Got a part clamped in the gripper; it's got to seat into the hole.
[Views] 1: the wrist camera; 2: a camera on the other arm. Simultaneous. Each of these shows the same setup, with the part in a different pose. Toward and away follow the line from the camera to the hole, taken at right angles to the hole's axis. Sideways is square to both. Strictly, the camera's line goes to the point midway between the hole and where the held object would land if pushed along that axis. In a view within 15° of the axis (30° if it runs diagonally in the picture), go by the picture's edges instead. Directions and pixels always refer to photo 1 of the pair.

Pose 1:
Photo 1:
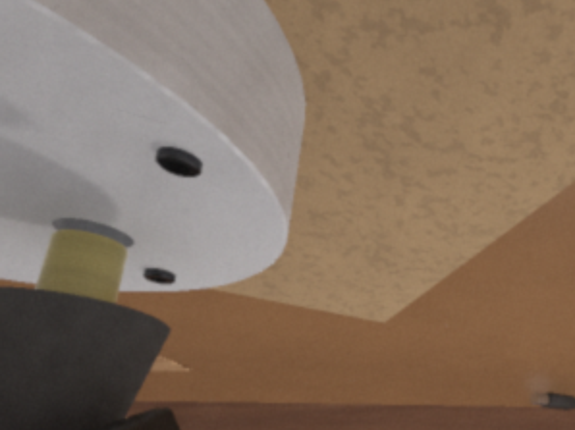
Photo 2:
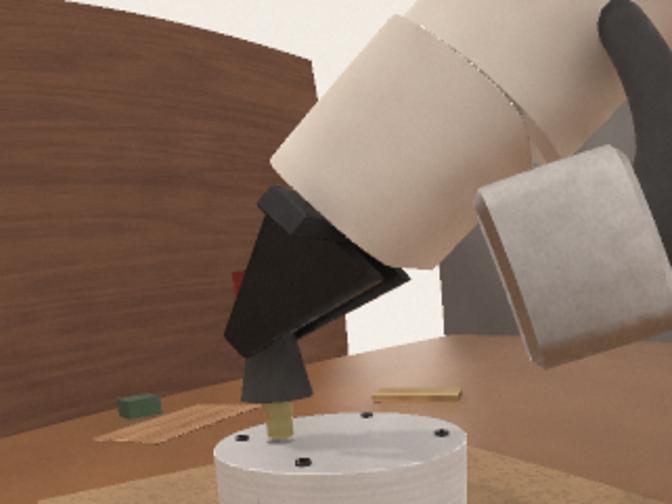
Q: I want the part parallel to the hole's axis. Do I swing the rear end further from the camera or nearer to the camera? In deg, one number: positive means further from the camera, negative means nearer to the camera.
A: 0
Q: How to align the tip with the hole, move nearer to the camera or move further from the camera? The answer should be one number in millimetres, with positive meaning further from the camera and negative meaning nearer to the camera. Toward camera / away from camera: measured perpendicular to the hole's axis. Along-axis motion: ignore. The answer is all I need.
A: 0.3
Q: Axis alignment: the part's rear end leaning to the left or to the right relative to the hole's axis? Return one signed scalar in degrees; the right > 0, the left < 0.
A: 0
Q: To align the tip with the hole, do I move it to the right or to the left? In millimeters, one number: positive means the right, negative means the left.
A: 0.1
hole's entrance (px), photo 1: (94, 233)

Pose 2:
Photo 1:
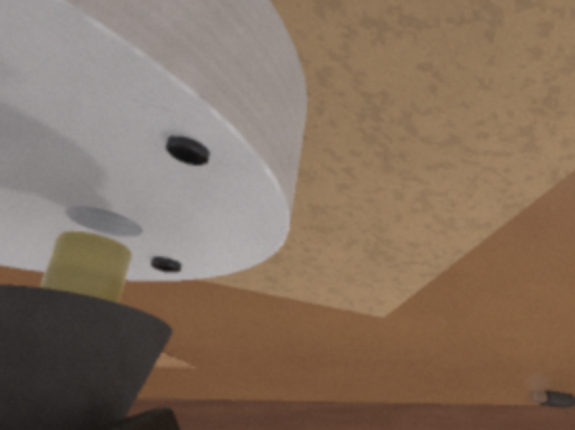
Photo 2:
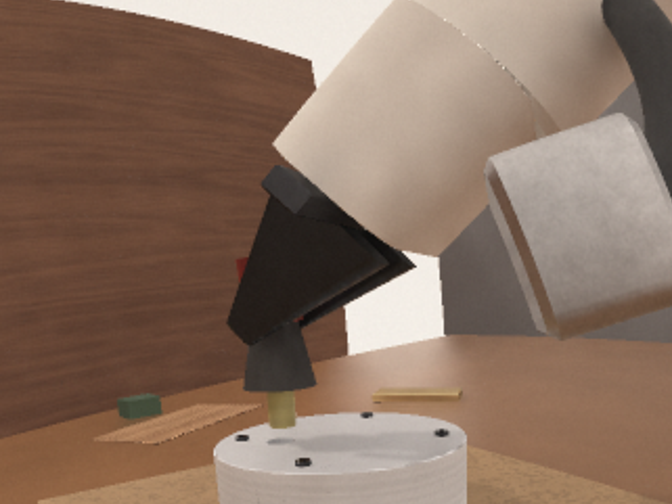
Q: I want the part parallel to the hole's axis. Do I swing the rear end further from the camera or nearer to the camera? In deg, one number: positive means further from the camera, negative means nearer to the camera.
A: 1
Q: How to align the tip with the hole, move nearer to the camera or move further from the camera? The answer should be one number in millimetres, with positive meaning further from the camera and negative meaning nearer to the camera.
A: 2.3
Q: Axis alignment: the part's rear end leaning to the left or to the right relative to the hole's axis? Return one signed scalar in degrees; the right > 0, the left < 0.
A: -1
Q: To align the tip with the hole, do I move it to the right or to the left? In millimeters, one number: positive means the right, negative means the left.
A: 0.2
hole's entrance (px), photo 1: (105, 222)
